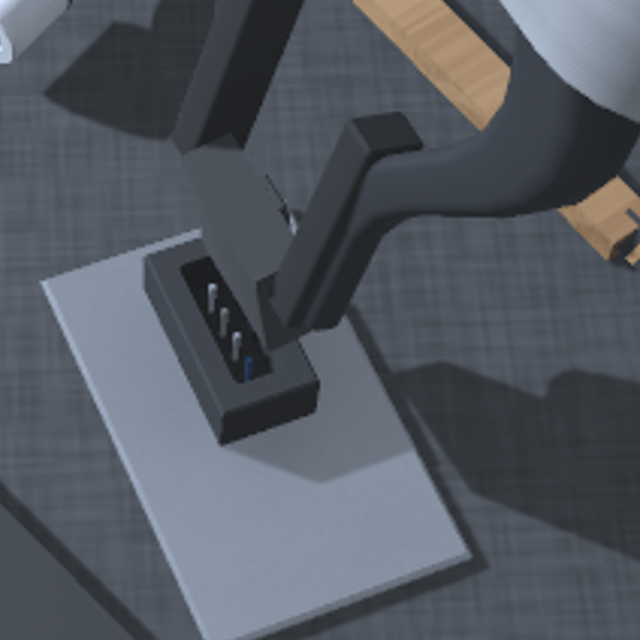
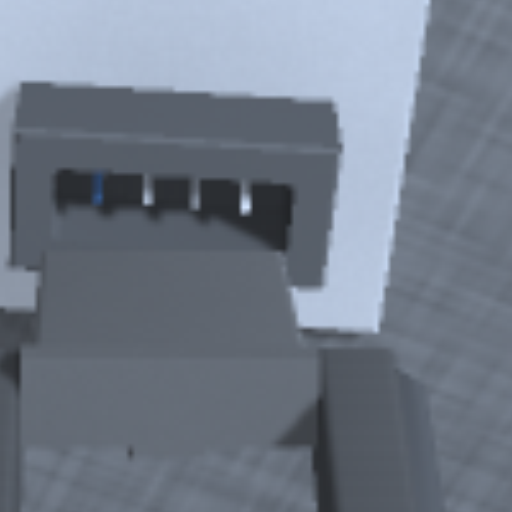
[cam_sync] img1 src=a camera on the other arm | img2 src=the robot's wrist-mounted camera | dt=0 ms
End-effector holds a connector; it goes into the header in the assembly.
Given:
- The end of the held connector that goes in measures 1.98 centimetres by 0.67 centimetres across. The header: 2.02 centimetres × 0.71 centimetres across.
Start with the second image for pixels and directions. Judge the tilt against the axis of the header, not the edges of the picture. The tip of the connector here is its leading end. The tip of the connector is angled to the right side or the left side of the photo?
It is angled to the left side.
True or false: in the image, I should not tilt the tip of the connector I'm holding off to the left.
True
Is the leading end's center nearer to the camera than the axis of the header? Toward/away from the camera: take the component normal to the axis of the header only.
no
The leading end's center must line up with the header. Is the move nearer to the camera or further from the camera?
nearer
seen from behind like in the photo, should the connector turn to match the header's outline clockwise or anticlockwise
clockwise
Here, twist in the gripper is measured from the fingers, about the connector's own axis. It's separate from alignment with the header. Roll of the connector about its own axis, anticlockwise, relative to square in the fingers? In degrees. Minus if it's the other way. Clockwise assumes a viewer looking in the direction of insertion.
0.0
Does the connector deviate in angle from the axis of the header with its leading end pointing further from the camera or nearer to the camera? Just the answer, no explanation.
further
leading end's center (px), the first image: x=257, y=286
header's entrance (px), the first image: x=231, y=316
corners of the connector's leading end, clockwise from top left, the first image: x=202, y=243, x=246, y=221, x=314, y=331, x=268, y=354
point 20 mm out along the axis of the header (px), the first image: x=238, y=229
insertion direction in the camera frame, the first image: [-0.02, 0.43, 0.90]
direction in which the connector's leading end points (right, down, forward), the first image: [0.14, 0.40, 0.91]
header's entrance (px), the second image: x=171, y=212
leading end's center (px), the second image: x=160, y=286
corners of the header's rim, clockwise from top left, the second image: x=53, y=168, x=295, y=184, x=286, y=255, x=50, y=240
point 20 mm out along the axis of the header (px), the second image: x=169, y=358
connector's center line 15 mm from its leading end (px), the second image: x=167, y=377
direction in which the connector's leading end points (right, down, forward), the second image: [-0.01, -0.33, 0.94]
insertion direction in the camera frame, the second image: [0.04, -0.47, 0.88]
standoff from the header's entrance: 6.2 mm
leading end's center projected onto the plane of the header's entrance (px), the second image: x=161, y=244
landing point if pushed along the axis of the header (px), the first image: x=254, y=312
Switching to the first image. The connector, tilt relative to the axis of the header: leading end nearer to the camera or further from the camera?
further
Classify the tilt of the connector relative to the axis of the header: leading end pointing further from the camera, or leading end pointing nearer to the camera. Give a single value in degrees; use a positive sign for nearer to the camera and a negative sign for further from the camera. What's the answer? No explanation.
-2.1
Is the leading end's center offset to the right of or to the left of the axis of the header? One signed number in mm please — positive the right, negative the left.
3.1
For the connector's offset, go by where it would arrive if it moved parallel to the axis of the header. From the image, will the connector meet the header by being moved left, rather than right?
Yes
